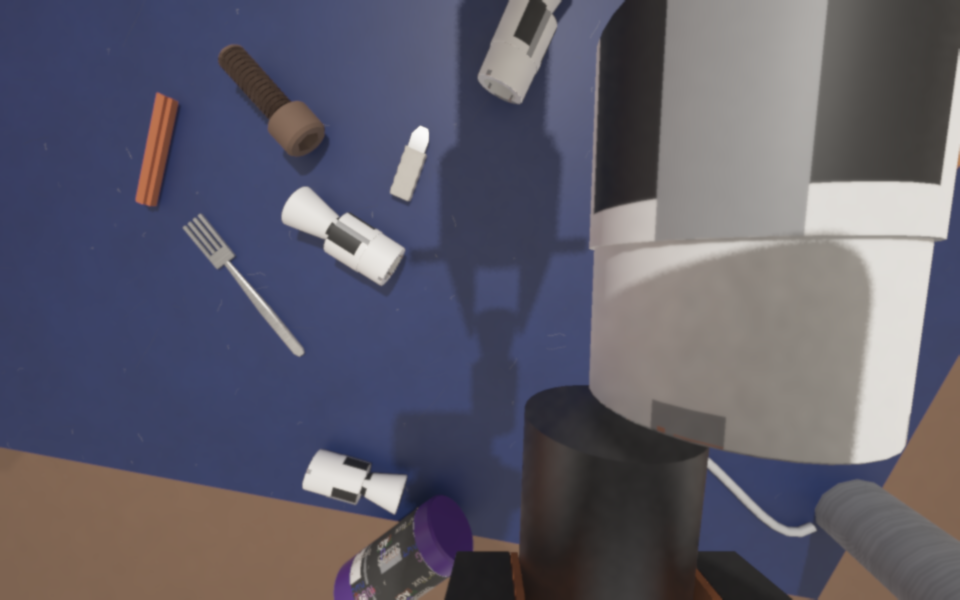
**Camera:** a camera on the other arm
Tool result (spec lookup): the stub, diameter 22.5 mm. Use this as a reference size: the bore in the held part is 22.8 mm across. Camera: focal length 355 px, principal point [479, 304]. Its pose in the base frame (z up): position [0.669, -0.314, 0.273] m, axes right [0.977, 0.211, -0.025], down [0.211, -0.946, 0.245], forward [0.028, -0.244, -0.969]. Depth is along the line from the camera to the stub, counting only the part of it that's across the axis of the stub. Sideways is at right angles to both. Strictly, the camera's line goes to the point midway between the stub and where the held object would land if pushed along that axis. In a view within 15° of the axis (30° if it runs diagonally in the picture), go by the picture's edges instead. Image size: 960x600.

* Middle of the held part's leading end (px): [716, 398]
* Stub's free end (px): [609, 415]
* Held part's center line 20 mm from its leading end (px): [728, 244]
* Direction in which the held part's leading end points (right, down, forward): [0.00, 0.99, 0.11]
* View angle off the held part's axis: 73°
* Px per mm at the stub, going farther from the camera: 3.1
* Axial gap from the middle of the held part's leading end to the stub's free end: 3 mm
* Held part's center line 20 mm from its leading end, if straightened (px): [733, 244]
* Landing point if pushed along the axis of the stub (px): [714, 417]
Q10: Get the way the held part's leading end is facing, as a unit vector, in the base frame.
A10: [0.21, -0.97, 0.14]
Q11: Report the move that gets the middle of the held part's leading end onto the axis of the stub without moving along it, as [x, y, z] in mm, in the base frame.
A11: [-13.5, -2.7, 0.2]
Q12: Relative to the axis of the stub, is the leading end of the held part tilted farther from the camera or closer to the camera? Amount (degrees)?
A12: 1° closer
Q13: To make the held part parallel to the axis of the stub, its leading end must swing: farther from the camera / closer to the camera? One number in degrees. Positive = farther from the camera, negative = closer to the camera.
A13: 1
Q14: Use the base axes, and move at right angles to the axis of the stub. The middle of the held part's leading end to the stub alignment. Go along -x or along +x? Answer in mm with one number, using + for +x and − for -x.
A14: -13
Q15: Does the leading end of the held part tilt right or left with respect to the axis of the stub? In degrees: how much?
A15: 1° right
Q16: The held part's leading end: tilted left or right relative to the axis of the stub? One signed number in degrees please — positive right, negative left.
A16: 1
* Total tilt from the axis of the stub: 2°
